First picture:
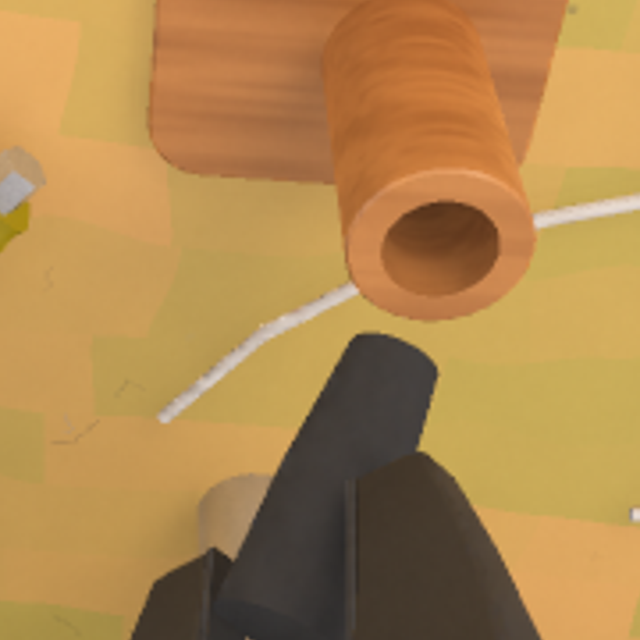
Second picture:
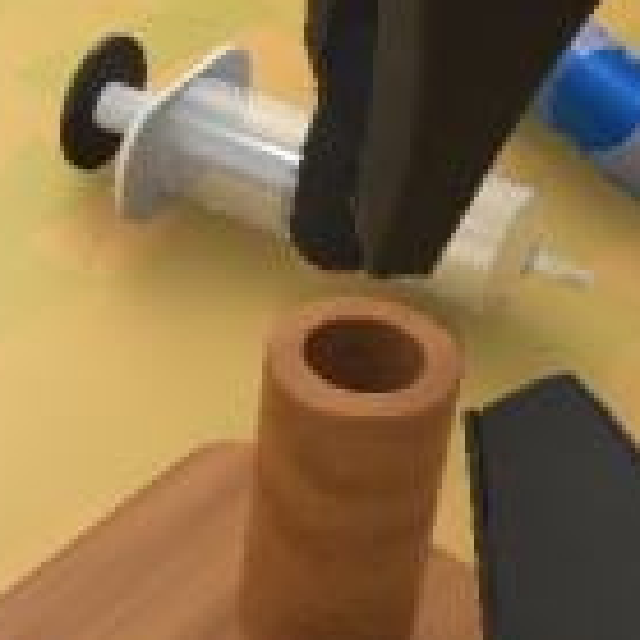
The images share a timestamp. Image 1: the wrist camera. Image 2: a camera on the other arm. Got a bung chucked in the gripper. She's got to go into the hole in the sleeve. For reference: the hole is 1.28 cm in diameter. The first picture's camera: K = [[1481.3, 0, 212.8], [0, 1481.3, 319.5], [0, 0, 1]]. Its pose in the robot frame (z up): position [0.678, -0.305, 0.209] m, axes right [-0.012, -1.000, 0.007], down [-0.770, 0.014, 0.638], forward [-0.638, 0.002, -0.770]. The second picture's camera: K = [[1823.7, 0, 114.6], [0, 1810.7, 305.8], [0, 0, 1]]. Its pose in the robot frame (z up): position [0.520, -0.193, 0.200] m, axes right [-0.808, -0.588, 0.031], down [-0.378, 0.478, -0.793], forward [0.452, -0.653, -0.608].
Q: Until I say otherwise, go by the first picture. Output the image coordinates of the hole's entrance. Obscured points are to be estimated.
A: [440, 250]
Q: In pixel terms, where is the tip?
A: [393, 359]
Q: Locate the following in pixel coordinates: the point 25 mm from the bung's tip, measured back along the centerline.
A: [296, 590]
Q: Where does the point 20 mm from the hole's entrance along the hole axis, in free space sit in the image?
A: [466, 374]
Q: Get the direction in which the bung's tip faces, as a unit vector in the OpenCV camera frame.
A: [0.40, -0.81, 0.43]
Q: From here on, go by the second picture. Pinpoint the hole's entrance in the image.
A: [364, 354]
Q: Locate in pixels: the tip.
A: [337, 228]
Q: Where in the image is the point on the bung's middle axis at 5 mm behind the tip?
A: [347, 207]
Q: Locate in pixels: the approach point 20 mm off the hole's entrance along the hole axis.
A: [387, 194]
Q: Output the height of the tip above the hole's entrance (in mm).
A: 19.2 mm
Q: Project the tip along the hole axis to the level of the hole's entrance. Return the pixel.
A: [317, 383]
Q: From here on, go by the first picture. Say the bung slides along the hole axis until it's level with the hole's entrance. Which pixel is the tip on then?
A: [375, 240]
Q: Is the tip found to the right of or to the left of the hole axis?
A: left
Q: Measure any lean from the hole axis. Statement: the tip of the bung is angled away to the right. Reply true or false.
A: true
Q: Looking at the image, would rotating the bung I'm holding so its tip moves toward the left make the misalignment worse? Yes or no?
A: No
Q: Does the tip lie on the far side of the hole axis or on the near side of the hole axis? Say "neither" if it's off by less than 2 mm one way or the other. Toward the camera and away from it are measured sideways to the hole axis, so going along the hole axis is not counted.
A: near side
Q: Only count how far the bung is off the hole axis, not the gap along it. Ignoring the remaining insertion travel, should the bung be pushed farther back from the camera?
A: Yes.
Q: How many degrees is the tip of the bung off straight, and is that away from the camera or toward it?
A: 16.9°, toward the camera
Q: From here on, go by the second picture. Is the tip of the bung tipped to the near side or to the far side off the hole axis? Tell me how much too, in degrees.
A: far side, 31.6°
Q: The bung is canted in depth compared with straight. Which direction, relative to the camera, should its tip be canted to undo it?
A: Toward the camera
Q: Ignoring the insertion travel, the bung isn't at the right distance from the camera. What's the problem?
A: It's too close to the camera.
